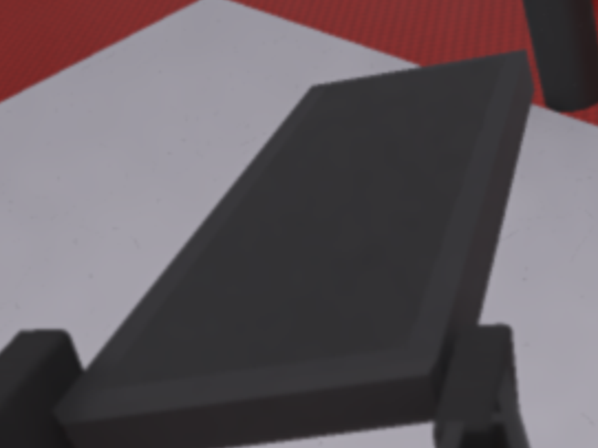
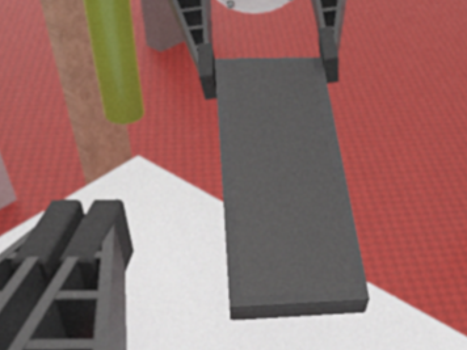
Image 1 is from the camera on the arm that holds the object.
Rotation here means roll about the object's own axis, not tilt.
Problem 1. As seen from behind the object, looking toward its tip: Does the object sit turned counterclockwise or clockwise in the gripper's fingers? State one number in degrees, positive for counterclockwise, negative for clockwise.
8
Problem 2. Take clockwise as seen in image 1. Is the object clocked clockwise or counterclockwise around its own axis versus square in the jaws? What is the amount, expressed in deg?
8° counterclockwise
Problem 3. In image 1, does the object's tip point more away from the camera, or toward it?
Away
